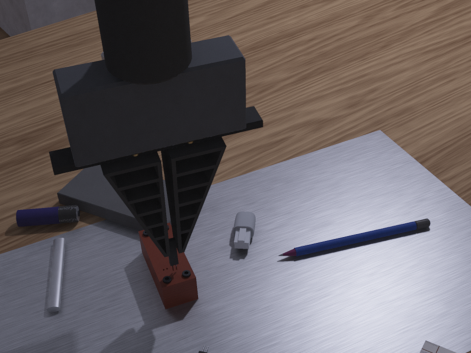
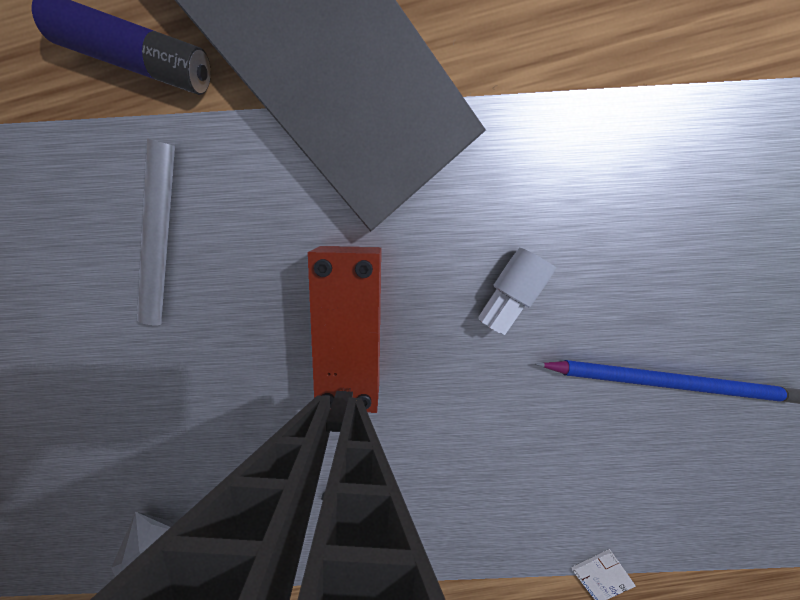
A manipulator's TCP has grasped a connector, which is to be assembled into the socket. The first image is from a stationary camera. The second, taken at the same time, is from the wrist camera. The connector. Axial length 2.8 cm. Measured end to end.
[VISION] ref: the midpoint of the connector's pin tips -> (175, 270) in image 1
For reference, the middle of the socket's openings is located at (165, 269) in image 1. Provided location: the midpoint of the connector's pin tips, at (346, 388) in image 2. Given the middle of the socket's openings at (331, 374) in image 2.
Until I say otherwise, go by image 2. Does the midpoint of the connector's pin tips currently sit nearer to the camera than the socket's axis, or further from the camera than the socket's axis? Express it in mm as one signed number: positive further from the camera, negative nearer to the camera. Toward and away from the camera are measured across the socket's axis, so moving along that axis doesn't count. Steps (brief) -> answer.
Image 2: tip at (346, 388), socket at (331, 374)
Image 1: tip at (175, 270), socket at (165, 269)
Let g be the gap along the axis, d the offset away from image 2's camera, and s the offset to the right in image 2
s ≈ 7.2 mm
In image 2 it looks 3.3 mm out along the axis: 0.49 g + 0.87 d - 0.05 s = 3.3
In image 1 it looks -1.6 mm out along the axis: 0.71 g - 0.7 d - 0.07 s = -1.6
Solving: g = 1.7 mm, d = 3.3 mm
Answer: 3.3
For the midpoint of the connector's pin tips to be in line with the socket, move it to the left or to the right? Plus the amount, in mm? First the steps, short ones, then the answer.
Tip at (346, 388), socket at (331, 374)
Gap along the axis ≈ 1.7 mm
Pushed straight in, it lands at (347, 386)
Its miss has a component of 18.1 px to the right
Scale that way ≈ 2.53 px/mm
Offset = 18.1 / 2.53 = 7.2 mm
Answer: left, 7.2 mm
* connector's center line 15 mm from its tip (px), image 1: (172, 253)
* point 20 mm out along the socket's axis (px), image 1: (162, 249)
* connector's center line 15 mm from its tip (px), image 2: (341, 407)
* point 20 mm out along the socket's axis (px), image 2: (321, 402)
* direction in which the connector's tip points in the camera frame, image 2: [-0.01, -0.18, 0.98]
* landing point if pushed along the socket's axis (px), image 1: (175, 271)
